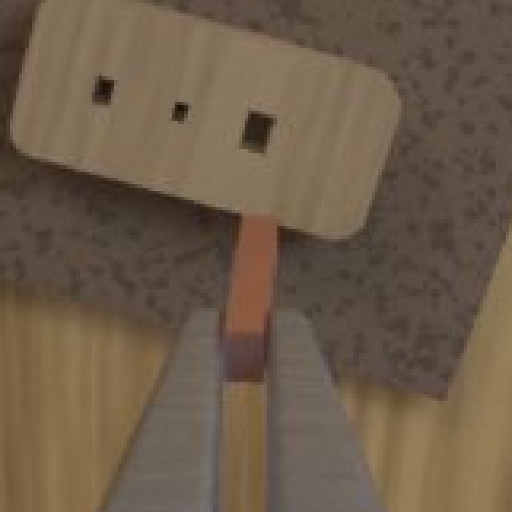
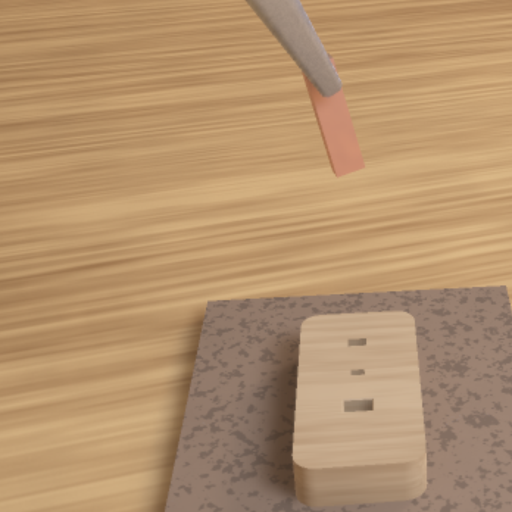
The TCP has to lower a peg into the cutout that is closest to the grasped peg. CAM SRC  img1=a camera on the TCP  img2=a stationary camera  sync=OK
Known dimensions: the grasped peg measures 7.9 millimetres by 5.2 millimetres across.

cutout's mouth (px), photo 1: [256, 133]
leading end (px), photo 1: [259, 238]
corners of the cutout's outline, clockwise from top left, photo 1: [249, 111], [275, 118], [264, 155], [238, 148]
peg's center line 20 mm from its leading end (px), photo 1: [249, 310]
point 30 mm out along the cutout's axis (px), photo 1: [257, 169]
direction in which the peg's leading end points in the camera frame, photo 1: [0.09, -0.54, 0.84]
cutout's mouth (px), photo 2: [357, 404]
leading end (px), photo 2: [348, 169]
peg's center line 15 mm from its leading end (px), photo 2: [333, 118]
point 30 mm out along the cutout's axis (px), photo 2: [353, 317]
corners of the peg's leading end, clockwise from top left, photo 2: [332, 171], [360, 161], [365, 167], [337, 177]
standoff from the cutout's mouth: 76 mm
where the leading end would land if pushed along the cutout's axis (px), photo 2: [361, 404]
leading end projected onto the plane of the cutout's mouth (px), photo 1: [257, 128]
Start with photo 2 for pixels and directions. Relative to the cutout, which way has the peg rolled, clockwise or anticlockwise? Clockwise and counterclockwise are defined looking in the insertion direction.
anticlockwise
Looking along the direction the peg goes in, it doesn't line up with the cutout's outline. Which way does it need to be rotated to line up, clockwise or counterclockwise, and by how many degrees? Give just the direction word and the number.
clockwise 15
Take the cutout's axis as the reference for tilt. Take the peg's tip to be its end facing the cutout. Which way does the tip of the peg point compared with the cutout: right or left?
Right
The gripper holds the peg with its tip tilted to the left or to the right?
The tip is tilted to the right.
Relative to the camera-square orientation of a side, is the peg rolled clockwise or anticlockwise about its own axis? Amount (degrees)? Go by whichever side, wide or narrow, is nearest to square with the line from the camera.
8° anticlockwise
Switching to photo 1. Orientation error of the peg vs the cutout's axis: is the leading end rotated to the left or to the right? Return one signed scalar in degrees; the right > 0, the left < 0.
4
